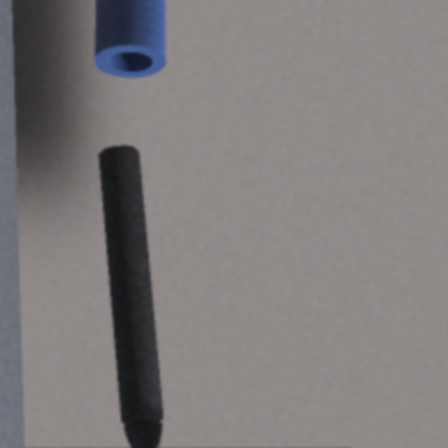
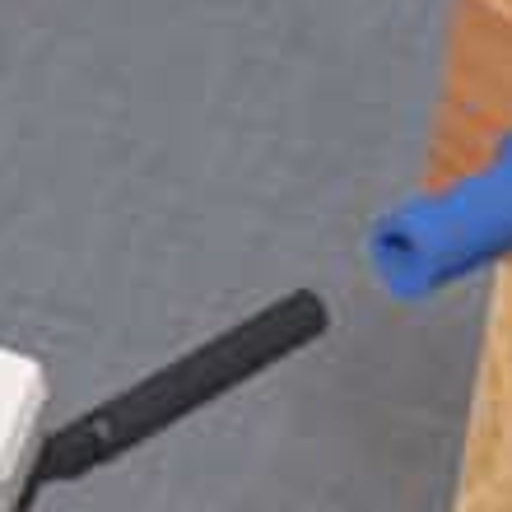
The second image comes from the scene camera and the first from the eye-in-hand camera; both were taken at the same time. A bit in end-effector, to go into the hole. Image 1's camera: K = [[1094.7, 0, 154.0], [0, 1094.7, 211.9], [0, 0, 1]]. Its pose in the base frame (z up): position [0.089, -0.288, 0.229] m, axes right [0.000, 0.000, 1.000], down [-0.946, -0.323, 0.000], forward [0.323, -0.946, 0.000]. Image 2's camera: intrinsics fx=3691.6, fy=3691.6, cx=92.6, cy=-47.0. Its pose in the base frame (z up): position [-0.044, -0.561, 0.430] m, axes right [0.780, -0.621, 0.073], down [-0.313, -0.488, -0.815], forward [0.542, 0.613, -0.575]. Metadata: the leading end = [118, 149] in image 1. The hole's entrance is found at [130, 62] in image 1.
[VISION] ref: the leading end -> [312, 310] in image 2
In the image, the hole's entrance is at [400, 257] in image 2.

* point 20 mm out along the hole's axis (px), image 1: [129, 238]
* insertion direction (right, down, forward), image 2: [0.78, -0.31, 0.54]
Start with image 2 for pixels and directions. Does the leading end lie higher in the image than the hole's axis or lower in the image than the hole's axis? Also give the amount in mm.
lower, 0.8 mm
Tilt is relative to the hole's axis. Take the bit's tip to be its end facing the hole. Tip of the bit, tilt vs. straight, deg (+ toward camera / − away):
-9.6°
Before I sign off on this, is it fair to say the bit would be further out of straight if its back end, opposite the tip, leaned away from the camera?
No
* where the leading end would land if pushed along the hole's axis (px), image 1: [119, 62]
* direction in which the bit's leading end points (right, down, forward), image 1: [-0.09, -0.98, 0.18]
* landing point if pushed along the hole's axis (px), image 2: [399, 268]
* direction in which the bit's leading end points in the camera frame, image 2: [0.67, -0.31, 0.68]
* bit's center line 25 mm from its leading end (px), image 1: [139, 389]
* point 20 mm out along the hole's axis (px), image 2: [225, 342]
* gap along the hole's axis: 10.1 mm
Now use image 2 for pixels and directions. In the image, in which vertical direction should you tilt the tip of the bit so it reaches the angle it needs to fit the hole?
Down
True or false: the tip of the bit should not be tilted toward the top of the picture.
True
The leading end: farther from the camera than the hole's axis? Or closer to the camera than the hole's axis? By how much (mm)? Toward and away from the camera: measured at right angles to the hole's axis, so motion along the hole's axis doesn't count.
farther, 0.9 mm
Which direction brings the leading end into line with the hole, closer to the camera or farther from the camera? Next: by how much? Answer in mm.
closer, 0.9 mm
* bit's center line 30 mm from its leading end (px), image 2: [76, 449]
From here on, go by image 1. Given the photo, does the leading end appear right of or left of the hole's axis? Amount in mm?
left, 1.2 mm
